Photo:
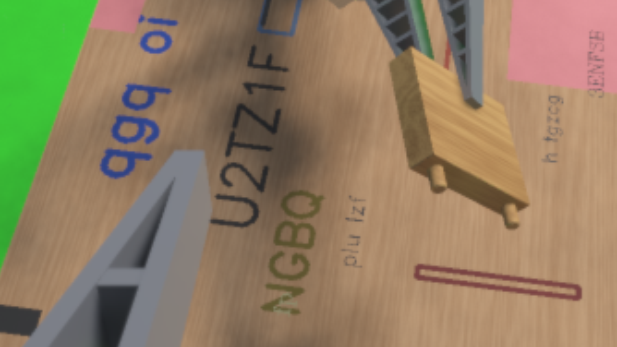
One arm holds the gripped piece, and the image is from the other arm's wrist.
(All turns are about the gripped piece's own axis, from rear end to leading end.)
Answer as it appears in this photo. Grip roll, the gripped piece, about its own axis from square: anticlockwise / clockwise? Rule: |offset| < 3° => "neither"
Anticlockwise

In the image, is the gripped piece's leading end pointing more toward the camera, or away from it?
Toward

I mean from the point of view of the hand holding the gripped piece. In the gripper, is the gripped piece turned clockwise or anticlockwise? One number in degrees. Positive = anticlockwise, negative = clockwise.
-7

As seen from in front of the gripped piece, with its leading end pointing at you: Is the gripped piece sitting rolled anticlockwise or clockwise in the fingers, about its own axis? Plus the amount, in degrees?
7° anticlockwise

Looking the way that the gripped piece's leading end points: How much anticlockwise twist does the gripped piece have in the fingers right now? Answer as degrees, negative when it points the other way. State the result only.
-7
